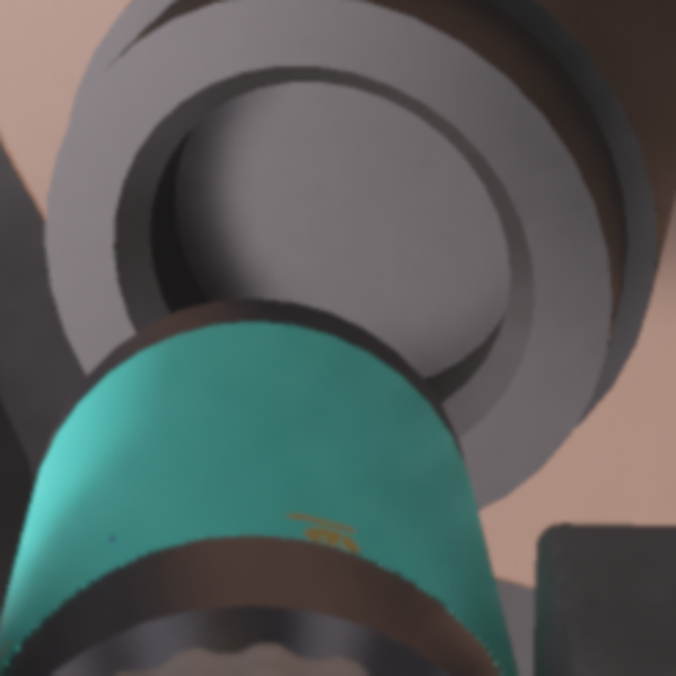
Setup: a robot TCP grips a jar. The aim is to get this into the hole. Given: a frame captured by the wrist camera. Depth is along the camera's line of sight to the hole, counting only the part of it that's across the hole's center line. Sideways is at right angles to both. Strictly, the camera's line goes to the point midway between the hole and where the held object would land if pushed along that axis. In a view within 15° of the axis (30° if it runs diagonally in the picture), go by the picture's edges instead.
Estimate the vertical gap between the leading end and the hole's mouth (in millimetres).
27.7 mm
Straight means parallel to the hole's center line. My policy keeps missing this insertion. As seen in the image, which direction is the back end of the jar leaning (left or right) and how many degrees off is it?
Right, 9.2 degrees
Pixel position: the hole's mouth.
(318, 270)
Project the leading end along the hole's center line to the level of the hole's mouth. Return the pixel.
(365, 281)
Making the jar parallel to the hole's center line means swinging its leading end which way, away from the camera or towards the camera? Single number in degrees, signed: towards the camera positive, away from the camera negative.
16.7
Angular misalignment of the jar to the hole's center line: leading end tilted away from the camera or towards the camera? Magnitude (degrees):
Away, 16.7°
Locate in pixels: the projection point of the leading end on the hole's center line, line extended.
(198, 486)
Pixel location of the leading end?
(254, 501)
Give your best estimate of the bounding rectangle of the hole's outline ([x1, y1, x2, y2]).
[141, 93, 504, 442]
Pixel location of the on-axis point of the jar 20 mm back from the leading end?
(253, 658)
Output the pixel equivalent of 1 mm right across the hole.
14.9
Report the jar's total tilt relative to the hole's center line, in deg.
19.0°
